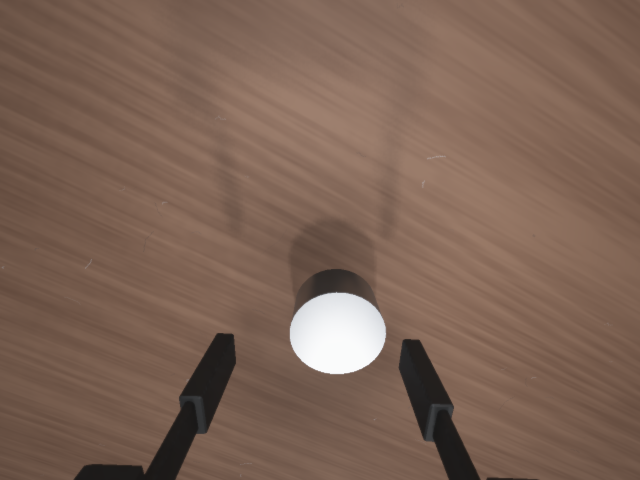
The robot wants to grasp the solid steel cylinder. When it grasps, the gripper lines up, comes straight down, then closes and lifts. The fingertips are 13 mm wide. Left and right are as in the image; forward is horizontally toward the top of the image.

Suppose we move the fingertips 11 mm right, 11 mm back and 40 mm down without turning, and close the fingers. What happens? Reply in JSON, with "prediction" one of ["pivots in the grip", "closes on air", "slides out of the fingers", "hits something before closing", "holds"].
{"prediction": "holds"}

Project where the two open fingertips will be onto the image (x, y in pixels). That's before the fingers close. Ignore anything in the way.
(277, 317) and (399, 321)

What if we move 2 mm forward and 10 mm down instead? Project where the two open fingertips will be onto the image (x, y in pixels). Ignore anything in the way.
(241, 329) and (395, 334)

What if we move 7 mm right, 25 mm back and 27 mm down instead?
(266, 352) and (395, 356)
